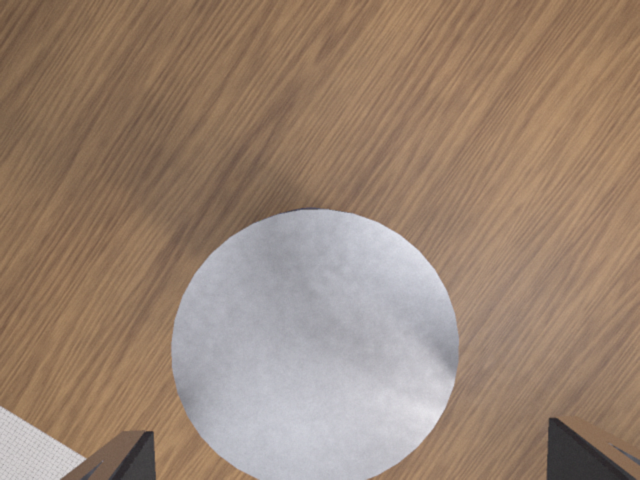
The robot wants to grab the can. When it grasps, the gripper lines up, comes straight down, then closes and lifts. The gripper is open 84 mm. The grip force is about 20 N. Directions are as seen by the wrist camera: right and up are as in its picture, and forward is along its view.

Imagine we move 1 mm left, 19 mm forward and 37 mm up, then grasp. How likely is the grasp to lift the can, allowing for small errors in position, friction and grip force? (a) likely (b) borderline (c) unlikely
b

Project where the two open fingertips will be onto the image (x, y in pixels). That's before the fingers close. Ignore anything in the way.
(183, 280) and (503, 274)

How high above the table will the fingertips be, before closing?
108 mm

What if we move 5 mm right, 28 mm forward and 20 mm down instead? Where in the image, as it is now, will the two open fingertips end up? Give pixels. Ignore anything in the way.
(212, 479) and (507, 468)
